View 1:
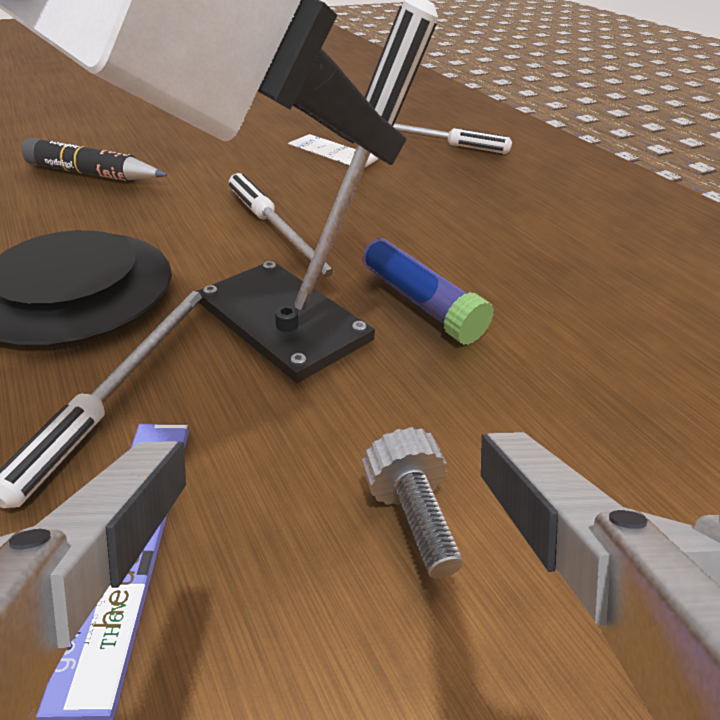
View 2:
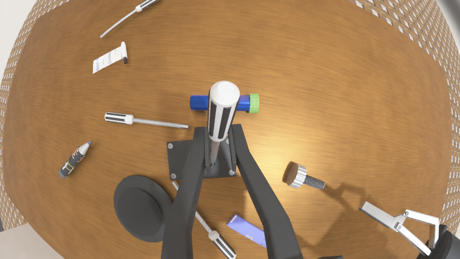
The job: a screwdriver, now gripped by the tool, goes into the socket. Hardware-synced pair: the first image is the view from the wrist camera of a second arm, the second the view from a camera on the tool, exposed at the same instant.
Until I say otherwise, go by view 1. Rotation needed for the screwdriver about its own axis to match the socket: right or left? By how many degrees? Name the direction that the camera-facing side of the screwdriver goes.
Unclear from this view: probably between 14 degrees left and 18 degrees right. I'd look again from closer, or from another side.

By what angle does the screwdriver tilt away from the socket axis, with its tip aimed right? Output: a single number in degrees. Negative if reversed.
-21

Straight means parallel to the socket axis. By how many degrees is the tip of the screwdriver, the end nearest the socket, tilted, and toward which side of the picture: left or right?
21° to the left

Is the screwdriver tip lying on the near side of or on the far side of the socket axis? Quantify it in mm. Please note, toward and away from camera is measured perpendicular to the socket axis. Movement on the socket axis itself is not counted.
Near side, 1 mm

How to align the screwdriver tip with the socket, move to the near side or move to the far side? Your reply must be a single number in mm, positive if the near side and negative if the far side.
-1

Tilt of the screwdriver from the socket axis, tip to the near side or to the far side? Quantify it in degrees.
Near side, 3 degrees

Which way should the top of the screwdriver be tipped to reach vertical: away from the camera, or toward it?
toward
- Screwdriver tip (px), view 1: (299, 307)
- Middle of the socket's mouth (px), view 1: (286, 311)
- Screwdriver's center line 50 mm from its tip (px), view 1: (337, 214)
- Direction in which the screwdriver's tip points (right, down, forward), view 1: [-0.38, 0.75, 0.54]
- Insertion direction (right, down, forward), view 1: [-0.04, 0.76, 0.65]
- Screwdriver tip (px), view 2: (212, 160)
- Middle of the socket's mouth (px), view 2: (209, 164)
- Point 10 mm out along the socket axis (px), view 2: (208, 165)
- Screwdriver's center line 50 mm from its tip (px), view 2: (215, 147)
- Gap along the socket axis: 3 mm
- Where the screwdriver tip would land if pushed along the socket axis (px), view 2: (213, 160)
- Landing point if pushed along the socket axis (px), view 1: (299, 312)
